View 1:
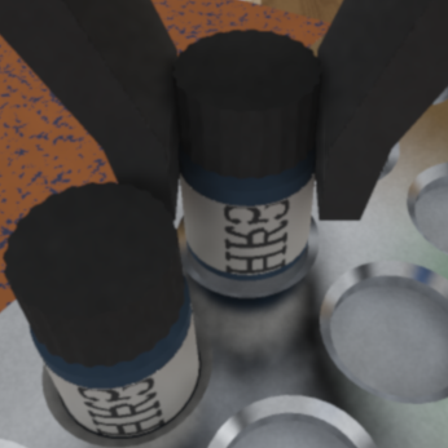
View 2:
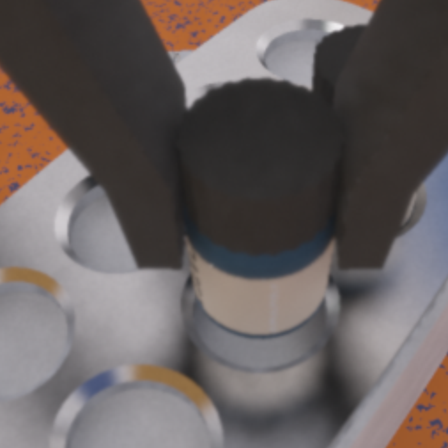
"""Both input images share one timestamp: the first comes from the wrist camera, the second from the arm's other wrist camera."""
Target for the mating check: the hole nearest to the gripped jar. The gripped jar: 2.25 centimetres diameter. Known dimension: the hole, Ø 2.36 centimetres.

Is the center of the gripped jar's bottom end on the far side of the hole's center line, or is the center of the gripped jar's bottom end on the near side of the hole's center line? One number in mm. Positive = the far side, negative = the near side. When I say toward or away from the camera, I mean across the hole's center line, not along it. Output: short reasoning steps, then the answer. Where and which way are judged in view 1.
View 1: lower end at (247, 239), hole at (247, 236)
View 2: lower end at (260, 285), hole at (260, 301)
Let g be the gap along the axis, d the offset away from view 1's camera, and s the offset to the right in view 1
s ≈ 0.0 mm
In view 1 it looks -0.5 mm out along the axis: 0.62 g + 0.78 d = -0.5
In view 2 it looks 2.8 mm out along the axis: 0.54 g - 0.84 d = 2.8
Solving: g = 1.9 mm, d = -2.1 mm
So: -2.1
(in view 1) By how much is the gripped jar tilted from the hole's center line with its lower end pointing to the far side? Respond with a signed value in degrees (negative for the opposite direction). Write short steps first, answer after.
If it were straight, the gripped jar would be seen about 38° from end-on
It's seen about 41° from end-on
Its top leans 41 - 38 = 3° to the far side, so its lower end points to the near side
So: -3
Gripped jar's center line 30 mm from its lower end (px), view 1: (247, 109)
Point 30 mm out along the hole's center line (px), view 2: (259, 182)
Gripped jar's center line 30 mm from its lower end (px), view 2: (260, 171)
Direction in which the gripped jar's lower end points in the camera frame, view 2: [0.00, 0.56, 0.83]
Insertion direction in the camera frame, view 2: [0.00, 0.60, 0.80]
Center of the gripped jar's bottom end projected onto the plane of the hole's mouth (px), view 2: (260, 291)
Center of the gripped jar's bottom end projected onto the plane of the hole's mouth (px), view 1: (247, 245)
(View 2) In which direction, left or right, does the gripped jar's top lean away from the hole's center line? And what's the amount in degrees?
0°
